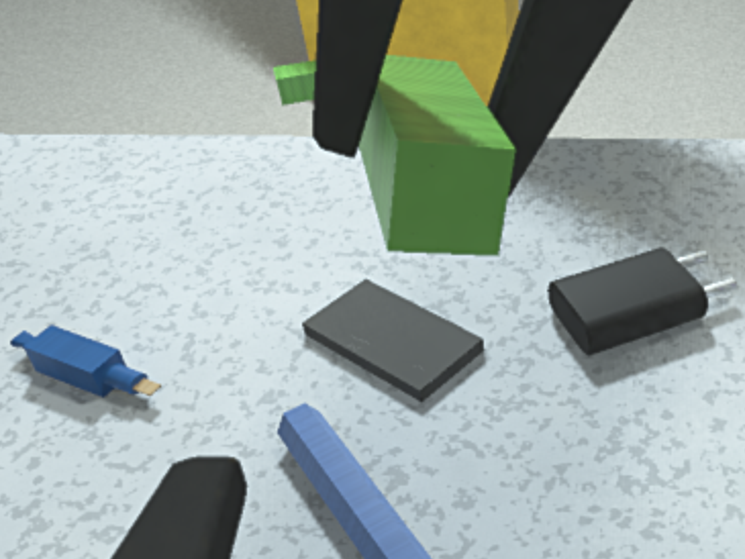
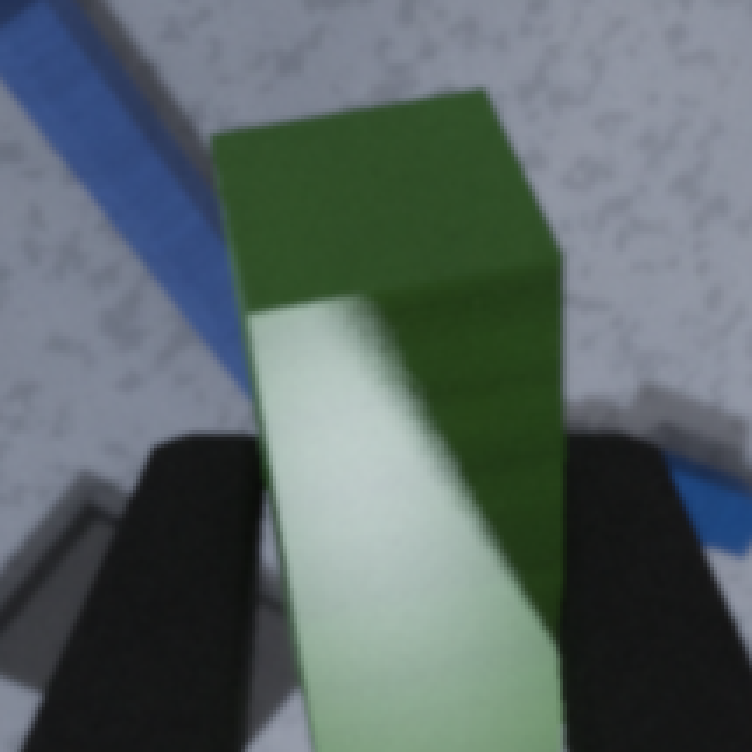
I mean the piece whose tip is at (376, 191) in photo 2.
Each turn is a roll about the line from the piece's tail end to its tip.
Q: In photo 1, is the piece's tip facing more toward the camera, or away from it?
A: toward
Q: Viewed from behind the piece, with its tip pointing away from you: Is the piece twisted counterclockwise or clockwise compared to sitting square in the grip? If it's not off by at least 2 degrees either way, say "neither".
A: clockwise
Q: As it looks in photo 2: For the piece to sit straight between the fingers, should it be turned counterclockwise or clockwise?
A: clockwise
